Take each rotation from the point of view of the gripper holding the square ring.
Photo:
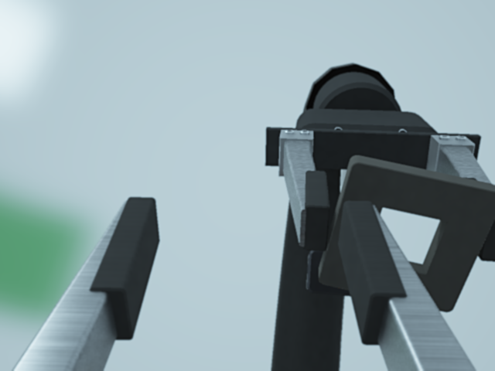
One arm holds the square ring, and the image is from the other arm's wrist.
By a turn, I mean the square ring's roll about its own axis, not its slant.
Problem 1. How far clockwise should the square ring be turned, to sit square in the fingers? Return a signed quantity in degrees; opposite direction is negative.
10

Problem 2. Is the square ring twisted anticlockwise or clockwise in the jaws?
anticlockwise

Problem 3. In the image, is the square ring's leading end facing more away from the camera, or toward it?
toward
